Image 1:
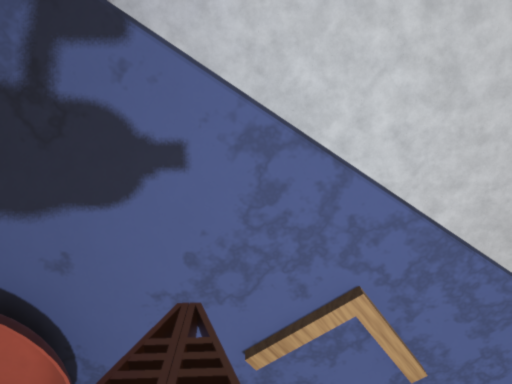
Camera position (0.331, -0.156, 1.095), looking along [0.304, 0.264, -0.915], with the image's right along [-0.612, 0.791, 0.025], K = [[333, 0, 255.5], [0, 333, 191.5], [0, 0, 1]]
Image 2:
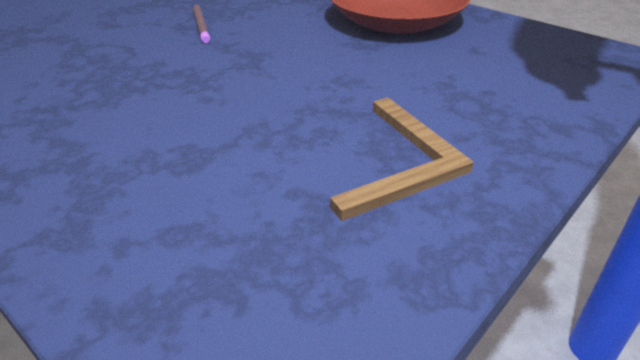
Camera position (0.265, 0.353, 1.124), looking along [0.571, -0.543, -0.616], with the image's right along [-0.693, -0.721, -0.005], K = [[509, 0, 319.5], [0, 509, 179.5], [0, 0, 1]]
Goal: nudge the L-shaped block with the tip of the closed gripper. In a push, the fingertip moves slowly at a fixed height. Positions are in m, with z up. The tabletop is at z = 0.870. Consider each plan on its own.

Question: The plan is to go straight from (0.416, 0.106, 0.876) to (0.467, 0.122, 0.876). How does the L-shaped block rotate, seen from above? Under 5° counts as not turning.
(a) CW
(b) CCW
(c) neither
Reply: a

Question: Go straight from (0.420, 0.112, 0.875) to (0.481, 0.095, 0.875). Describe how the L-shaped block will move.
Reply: It slides, and turns clockwise by about 30° (seen from above).

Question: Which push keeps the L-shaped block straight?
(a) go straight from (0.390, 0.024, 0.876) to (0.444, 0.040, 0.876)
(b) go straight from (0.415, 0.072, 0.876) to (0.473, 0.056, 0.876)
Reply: (b)

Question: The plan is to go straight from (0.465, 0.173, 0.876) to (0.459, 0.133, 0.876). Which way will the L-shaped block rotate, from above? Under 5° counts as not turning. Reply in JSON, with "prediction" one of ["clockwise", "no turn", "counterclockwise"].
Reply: {"prediction": "no turn"}
